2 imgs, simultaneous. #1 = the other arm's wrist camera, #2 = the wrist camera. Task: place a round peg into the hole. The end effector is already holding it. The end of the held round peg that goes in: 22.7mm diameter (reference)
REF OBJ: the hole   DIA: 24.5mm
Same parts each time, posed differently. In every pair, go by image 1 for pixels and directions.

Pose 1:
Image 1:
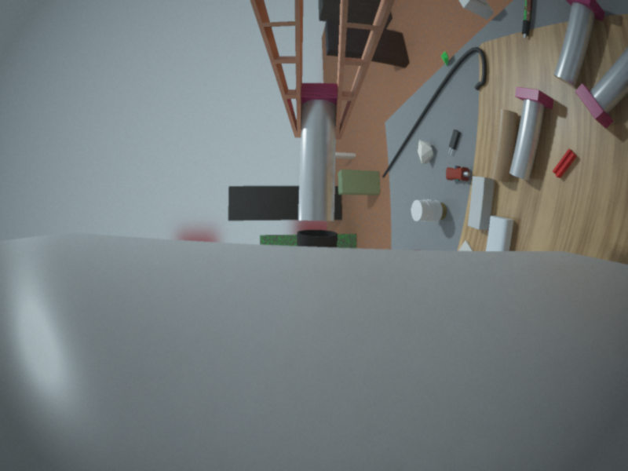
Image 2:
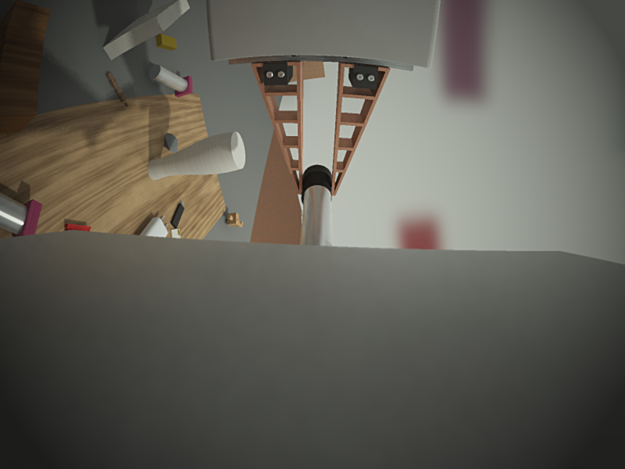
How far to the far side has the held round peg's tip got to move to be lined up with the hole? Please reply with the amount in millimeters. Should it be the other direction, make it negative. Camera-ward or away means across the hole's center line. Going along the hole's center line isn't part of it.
8.8
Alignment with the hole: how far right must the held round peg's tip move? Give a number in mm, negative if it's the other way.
1.1
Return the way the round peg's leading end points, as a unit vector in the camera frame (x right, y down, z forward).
[-0.02, 1.00, 0.04]

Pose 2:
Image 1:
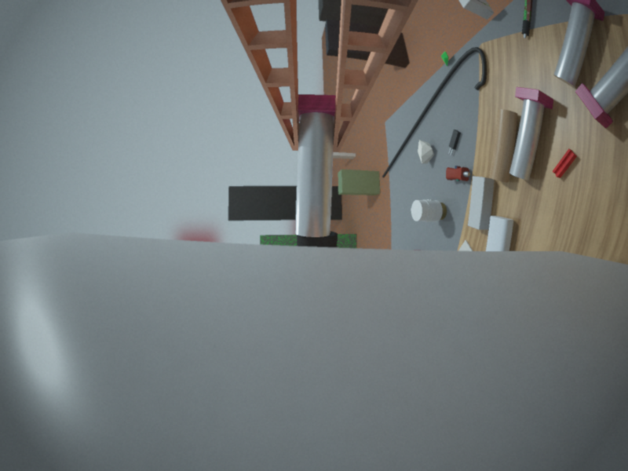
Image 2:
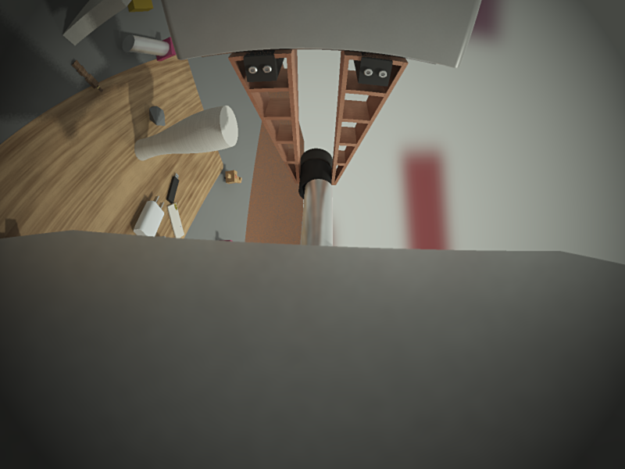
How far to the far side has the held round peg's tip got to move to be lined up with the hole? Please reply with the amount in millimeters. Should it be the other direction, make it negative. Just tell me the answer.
3.8
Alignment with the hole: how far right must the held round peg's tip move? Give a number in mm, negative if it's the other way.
3.1
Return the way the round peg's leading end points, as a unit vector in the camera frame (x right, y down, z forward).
[-0.03, 0.98, 0.17]

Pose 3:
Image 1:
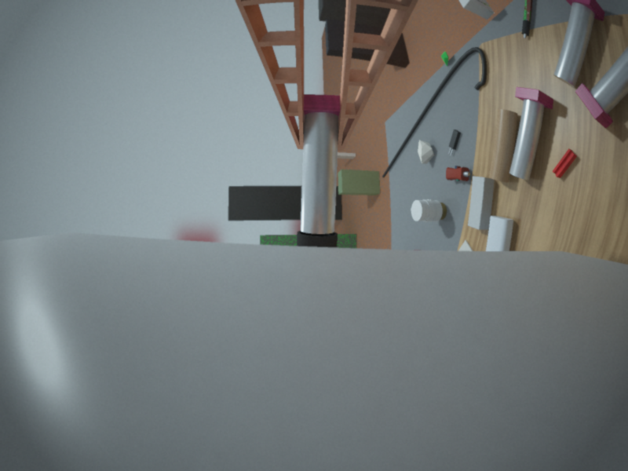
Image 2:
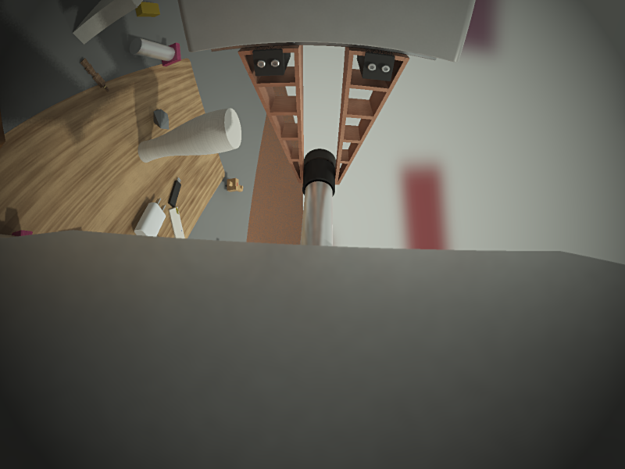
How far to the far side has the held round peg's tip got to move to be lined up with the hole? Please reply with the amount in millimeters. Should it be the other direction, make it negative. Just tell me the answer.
0.0
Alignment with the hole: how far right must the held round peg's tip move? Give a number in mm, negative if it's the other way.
0.0
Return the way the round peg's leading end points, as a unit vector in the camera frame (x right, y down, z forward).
[-0.04, 0.98, 0.17]

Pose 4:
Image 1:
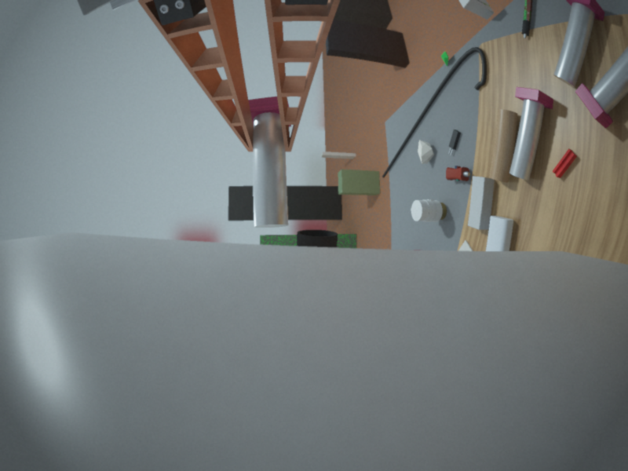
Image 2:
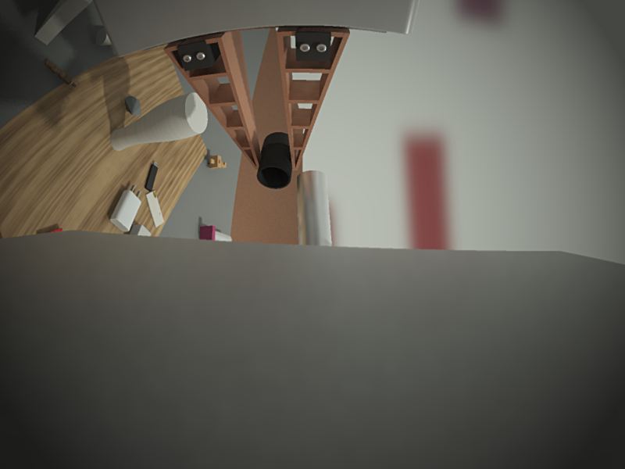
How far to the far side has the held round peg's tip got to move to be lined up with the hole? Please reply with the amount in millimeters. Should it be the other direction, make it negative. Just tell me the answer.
3.3
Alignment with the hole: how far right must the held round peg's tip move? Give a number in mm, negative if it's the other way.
31.0
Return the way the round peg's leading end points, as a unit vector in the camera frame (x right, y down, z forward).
[0.06, 1.00, -0.07]

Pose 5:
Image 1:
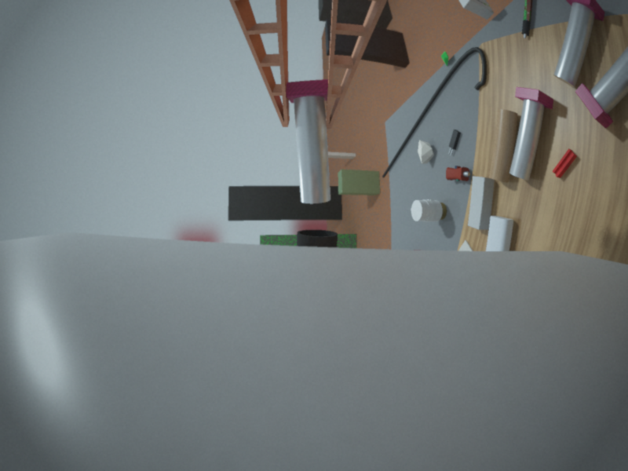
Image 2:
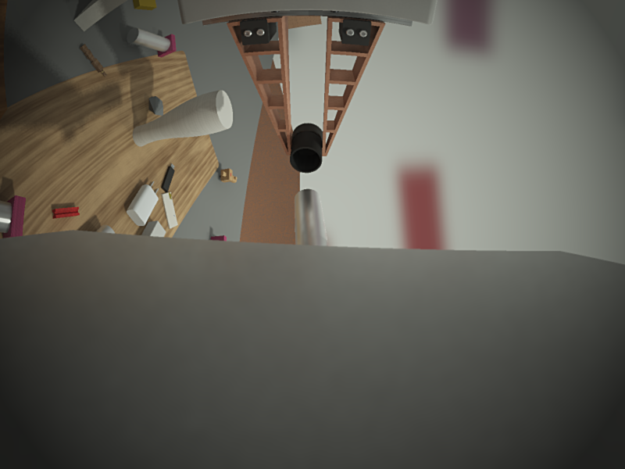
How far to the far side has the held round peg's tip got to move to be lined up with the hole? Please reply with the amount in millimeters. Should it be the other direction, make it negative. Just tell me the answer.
-27.0
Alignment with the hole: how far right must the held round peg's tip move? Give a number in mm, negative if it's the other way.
2.0
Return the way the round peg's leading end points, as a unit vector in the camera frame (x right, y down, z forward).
[0.07, 0.94, 0.32]
